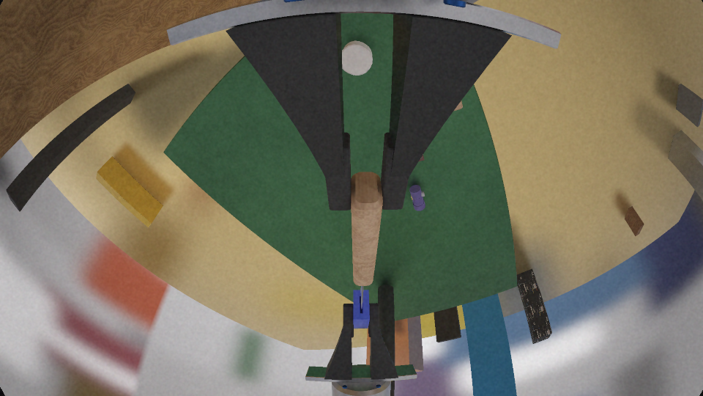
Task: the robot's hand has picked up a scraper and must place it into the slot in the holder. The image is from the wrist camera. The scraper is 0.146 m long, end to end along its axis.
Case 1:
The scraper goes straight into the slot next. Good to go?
Yes. It's lined up and straight, so guide it straight in.
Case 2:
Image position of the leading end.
(361, 300)
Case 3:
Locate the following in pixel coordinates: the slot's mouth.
(361, 304)
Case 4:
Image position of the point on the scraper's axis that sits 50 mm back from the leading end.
(362, 279)
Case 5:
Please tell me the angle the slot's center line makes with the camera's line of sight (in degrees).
18 deg
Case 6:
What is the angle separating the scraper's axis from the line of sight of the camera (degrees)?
19 deg
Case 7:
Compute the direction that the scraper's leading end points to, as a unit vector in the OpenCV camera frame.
[0.01, 0.68, 0.73]
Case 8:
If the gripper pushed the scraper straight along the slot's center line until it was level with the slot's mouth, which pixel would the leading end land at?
(361, 304)
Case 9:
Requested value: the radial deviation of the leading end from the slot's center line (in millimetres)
0.0 mm
